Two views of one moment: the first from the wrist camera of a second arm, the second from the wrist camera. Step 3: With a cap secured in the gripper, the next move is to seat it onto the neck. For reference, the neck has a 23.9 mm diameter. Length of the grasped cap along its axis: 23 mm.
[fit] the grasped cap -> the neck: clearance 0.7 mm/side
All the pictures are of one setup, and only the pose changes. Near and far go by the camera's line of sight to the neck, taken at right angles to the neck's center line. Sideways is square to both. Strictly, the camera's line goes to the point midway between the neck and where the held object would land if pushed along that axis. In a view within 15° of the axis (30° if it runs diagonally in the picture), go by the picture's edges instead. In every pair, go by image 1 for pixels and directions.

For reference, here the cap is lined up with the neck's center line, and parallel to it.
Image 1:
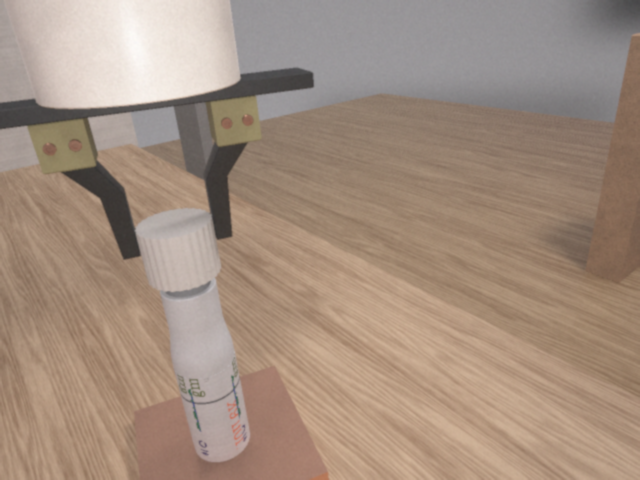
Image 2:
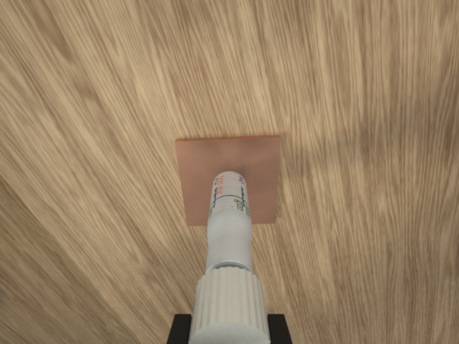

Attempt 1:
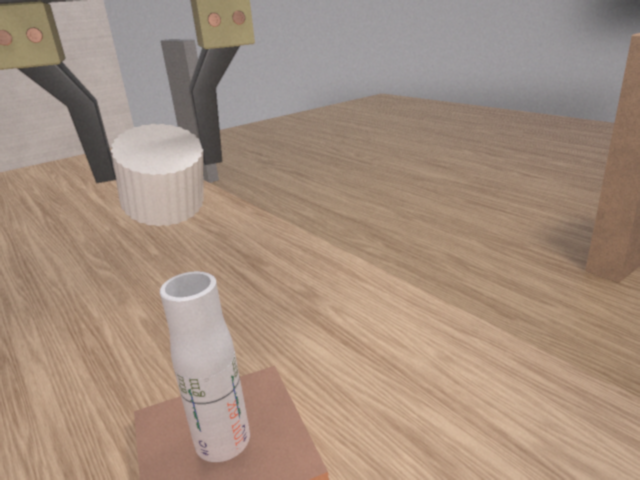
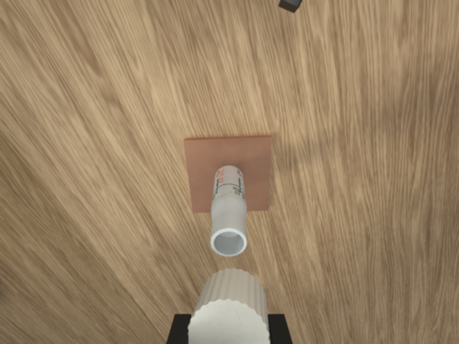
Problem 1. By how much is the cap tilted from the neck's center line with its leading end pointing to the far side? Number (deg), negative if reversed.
22
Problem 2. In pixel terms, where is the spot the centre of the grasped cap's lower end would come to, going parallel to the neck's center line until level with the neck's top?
[184, 292]

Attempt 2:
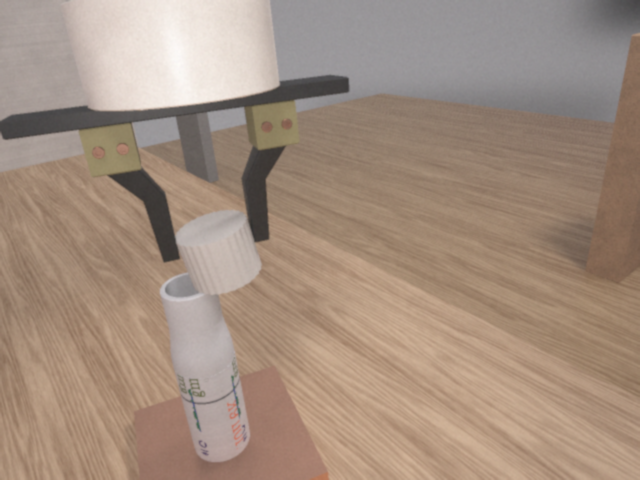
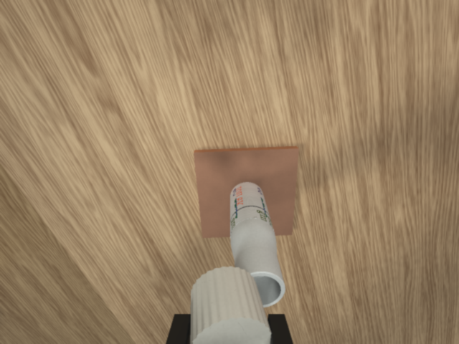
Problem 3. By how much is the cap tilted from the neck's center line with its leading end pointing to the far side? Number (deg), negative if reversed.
0
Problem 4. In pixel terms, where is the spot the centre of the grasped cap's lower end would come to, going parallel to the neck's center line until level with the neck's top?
[228, 278]

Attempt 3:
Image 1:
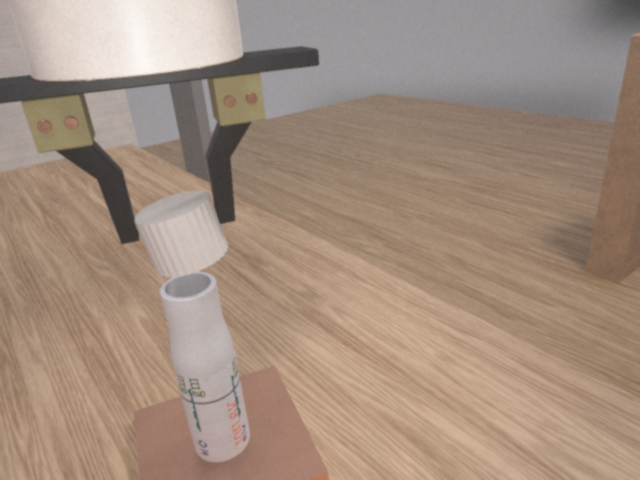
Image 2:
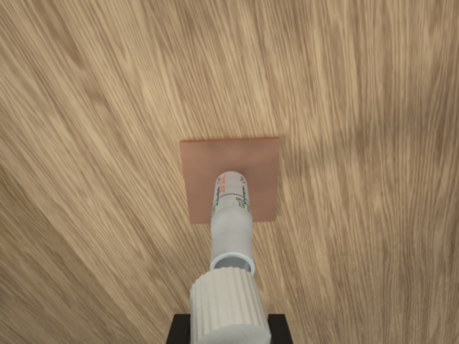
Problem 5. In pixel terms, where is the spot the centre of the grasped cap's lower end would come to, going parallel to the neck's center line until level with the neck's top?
[199, 287]

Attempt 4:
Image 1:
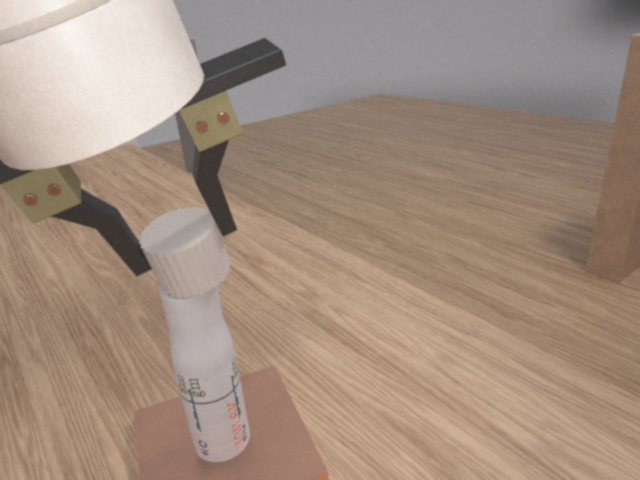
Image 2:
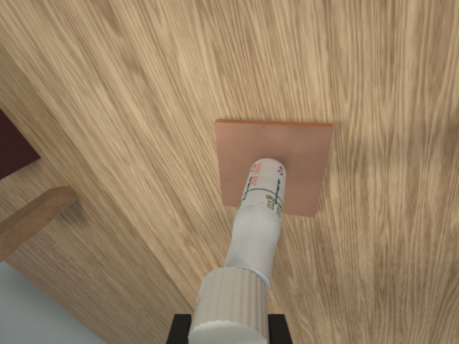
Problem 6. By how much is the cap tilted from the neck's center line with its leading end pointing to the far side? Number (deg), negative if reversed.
10
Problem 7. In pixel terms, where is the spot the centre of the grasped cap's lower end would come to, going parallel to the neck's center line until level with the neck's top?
[198, 283]
